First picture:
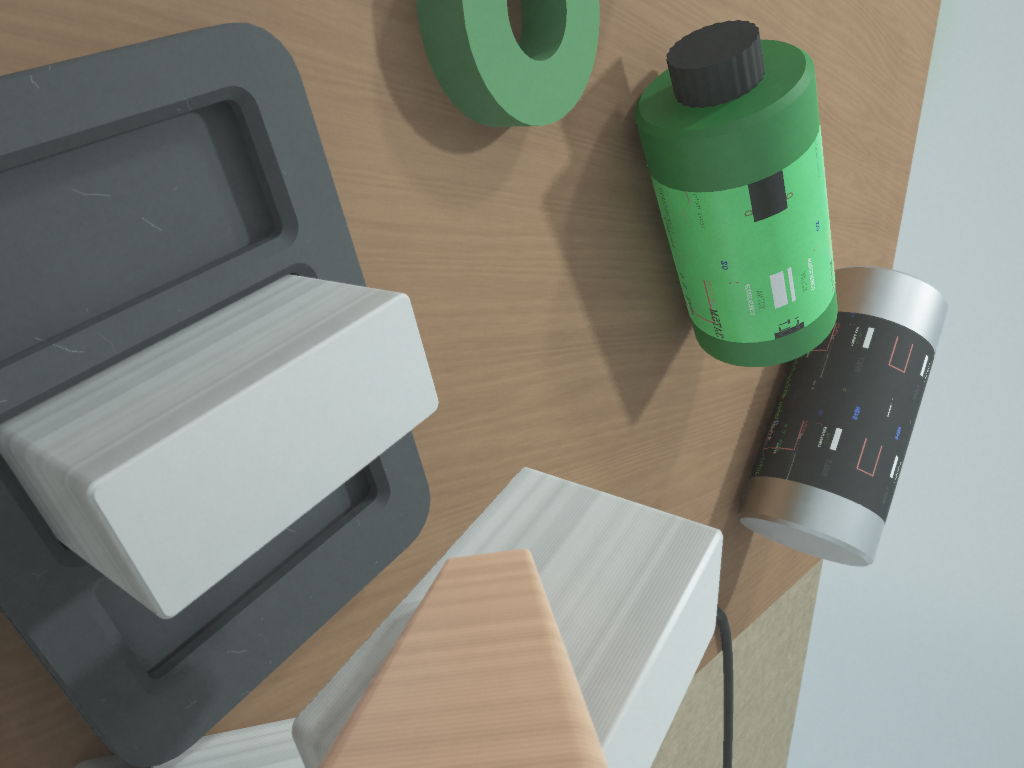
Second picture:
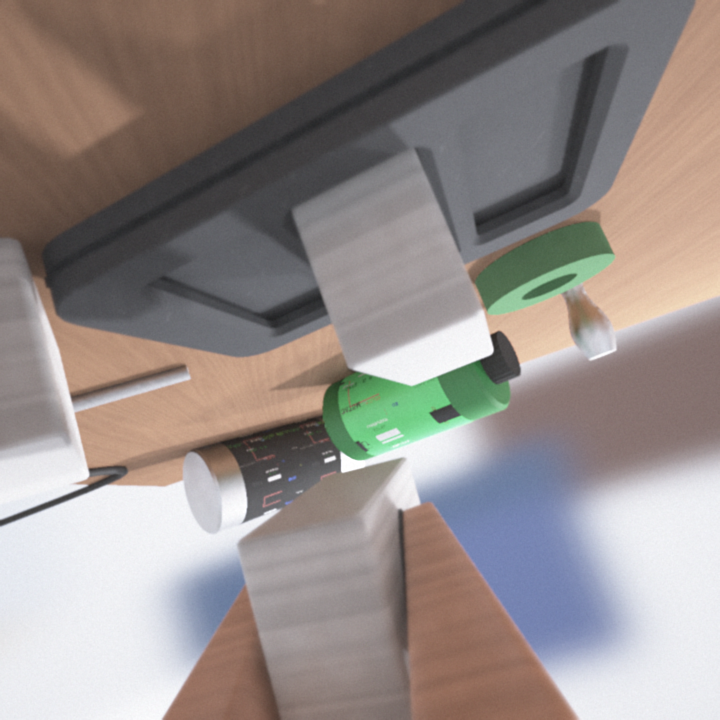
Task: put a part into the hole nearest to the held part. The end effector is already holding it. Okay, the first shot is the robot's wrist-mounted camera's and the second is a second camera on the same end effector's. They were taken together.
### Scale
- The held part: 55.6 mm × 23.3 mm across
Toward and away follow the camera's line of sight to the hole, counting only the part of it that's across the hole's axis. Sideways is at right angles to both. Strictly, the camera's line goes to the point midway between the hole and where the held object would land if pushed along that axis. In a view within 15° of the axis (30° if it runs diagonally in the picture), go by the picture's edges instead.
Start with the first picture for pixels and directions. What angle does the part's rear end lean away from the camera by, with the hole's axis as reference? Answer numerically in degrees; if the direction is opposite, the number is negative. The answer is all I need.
8
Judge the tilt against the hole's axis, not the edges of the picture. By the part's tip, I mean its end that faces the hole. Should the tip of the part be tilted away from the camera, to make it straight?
Yes
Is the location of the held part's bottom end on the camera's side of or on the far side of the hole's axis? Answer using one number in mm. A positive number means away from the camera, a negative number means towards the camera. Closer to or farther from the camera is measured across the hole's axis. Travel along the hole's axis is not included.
-1
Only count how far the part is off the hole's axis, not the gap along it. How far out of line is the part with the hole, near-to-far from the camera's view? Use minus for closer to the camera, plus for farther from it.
-1 mm
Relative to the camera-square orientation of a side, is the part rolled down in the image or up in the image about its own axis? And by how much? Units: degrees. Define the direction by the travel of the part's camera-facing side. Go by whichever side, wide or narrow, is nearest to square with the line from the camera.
31° up
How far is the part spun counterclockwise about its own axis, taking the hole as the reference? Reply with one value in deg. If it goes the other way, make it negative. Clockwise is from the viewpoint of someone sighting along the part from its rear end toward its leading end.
-2
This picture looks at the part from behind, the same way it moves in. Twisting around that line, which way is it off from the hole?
Clockwise.
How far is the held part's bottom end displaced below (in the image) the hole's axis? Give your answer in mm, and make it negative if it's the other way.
-1
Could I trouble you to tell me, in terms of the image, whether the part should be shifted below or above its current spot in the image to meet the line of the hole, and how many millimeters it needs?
Below, 1 mm
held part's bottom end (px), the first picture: [437, 623]
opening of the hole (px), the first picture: [264, 537]
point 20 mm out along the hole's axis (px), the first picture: [329, 573]
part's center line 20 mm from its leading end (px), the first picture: [550, 677]
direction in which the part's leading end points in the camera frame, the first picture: [-0.84, -0.22, 0.49]
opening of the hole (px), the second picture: [267, 298]
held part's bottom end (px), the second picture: [339, 489]
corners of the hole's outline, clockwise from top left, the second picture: [143, 292], [253, 235], [349, 302], [275, 335]
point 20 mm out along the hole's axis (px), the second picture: [294, 377]
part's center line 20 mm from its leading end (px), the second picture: [364, 581]
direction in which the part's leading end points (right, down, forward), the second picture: [-0.27, -0.96, 0.07]
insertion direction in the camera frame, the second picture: [-0.34, -0.92, 0.19]
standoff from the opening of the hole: 47 mm
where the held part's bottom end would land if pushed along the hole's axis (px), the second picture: [273, 296]
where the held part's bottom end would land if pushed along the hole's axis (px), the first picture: [263, 531]
